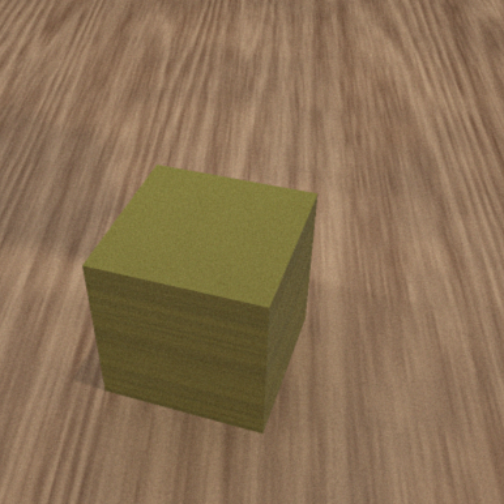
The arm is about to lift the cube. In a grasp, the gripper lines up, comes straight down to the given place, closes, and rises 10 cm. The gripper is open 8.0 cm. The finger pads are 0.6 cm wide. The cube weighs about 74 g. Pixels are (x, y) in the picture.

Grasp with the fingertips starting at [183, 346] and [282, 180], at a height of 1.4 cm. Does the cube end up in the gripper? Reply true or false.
false
